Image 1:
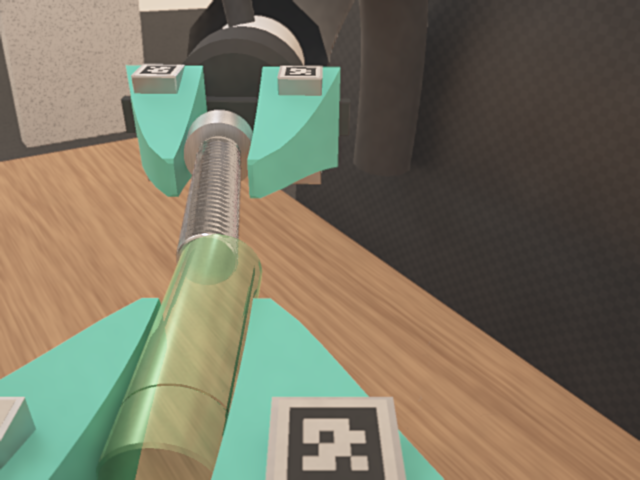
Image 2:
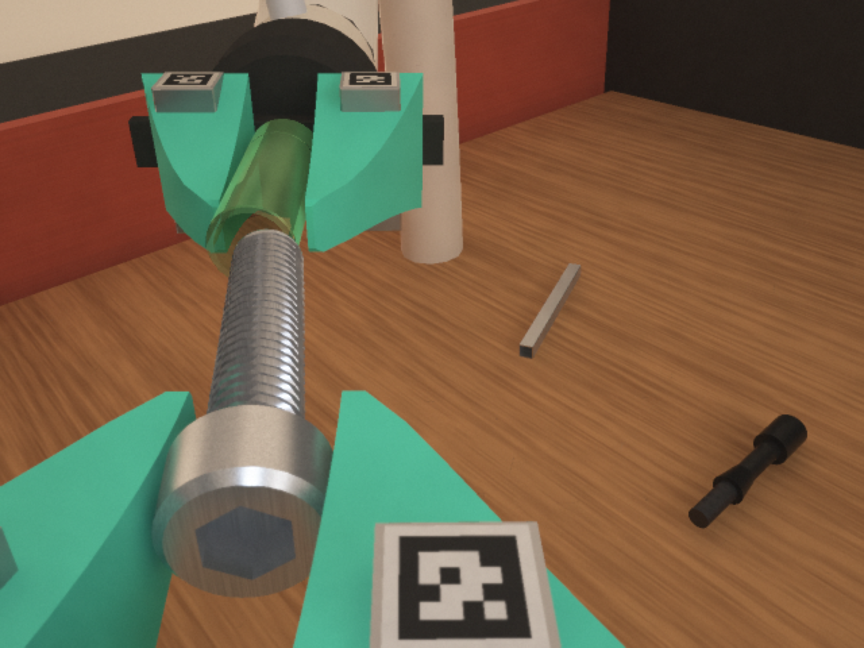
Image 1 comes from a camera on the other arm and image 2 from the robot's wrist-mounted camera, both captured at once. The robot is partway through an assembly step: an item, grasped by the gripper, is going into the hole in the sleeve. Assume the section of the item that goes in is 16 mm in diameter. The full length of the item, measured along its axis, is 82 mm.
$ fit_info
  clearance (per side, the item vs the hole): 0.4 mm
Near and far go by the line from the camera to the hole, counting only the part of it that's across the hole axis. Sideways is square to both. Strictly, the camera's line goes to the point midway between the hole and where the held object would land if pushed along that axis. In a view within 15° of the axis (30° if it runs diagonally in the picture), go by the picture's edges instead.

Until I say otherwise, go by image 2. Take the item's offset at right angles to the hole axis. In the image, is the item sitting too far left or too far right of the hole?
Right

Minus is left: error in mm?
4 mm

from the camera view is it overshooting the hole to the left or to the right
to the right

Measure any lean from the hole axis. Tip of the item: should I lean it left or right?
Right.

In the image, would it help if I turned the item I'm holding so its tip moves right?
Yes

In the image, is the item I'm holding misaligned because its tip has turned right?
No
